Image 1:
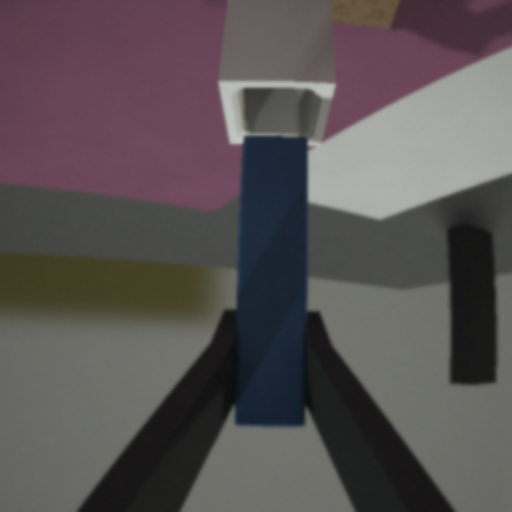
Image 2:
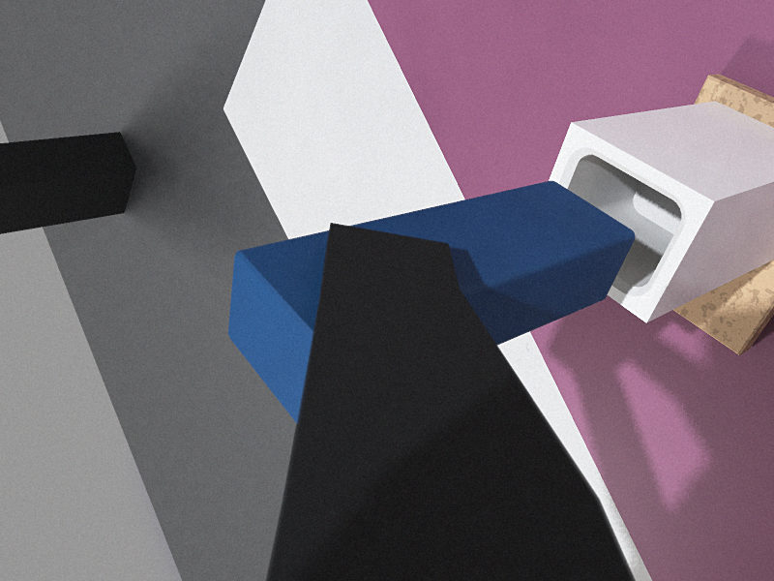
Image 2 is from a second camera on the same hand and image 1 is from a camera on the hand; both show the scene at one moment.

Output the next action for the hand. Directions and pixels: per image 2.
It's lined up and straight, so guide it straight in.
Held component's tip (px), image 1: (275, 154)
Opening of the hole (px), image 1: (276, 116)
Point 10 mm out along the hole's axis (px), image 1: (275, 139)
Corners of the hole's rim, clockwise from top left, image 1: (236, 90), (316, 92), (308, 139), (242, 137)
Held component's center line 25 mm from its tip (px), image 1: (273, 222)
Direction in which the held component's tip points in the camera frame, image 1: [0.02, -1.00, 0.03]
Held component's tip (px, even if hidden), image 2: (577, 239)
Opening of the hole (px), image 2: (608, 221)
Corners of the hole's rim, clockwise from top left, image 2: (579, 149), (683, 210), (638, 295), (546, 231)
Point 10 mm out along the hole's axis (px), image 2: (586, 228)
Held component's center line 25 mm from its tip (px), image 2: (510, 261)
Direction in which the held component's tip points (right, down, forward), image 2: [0.77, -0.24, 0.59]
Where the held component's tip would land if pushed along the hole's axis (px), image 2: (616, 226)
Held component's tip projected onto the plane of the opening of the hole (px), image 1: (276, 112)
